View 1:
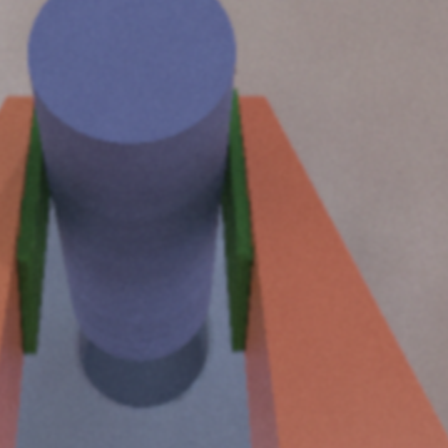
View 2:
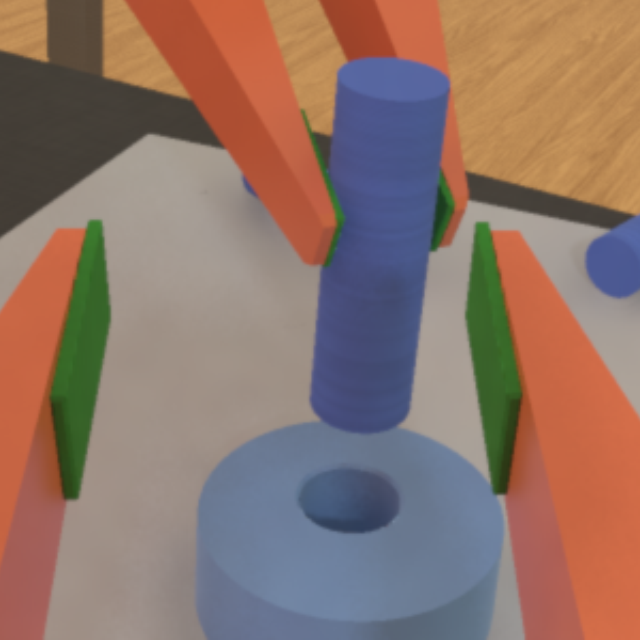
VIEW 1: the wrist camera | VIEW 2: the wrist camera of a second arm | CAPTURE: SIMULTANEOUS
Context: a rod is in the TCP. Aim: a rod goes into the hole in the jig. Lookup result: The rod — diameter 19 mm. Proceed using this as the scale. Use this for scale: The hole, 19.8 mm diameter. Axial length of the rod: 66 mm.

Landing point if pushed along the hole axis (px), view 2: (352, 499)
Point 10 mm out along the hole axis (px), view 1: (142, 321)
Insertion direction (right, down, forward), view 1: [-0.05, 0.49, 0.87]
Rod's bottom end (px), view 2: (360, 401)

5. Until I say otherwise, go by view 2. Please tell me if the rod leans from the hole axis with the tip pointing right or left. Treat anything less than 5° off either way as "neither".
neither
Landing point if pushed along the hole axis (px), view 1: (143, 333)
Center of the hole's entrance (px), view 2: (350, 496)
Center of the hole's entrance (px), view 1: (143, 339)

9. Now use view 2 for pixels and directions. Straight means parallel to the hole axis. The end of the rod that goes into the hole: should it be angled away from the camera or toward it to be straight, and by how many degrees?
Toward the camera, 2°

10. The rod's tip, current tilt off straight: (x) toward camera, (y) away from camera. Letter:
y
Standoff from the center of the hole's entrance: 22.4 mm
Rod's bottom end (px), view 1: (141, 290)

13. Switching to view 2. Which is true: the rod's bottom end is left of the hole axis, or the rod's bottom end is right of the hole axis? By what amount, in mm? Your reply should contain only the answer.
Right, 0.4 mm
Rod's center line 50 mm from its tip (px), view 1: (135, 125)
